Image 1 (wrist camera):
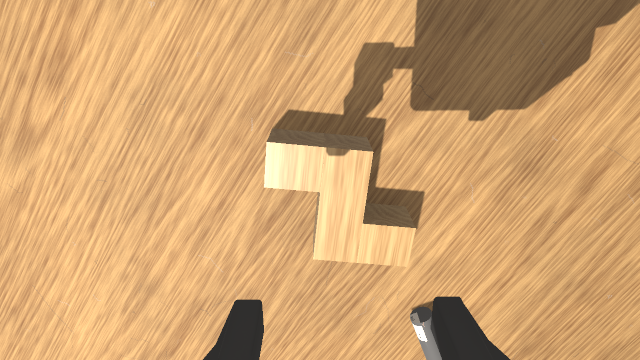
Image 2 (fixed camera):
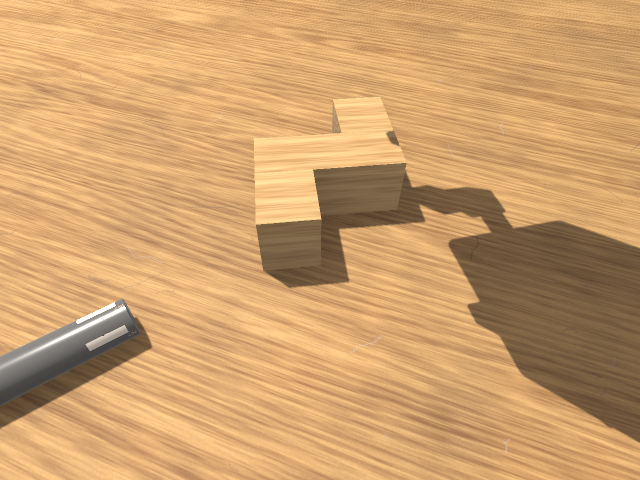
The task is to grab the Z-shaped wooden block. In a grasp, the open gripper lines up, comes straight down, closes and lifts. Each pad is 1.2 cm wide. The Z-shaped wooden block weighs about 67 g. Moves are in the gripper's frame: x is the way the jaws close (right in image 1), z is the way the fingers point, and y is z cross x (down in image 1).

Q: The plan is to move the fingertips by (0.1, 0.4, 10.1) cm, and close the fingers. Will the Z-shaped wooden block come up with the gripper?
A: Yes.
